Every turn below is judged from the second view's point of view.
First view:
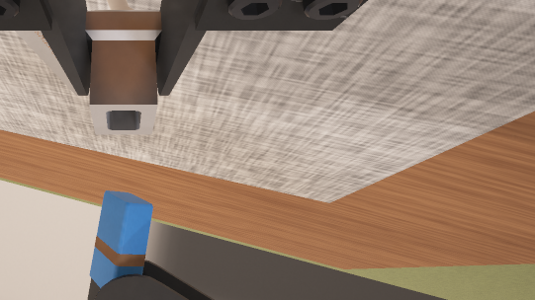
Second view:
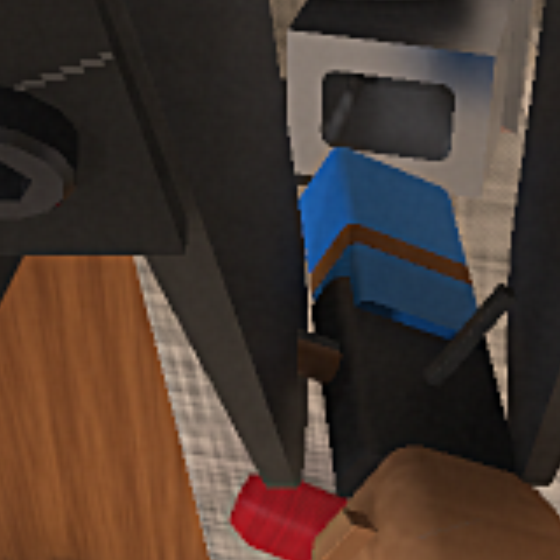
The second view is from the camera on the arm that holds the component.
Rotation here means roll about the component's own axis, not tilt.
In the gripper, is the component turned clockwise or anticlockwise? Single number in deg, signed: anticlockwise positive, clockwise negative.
-32
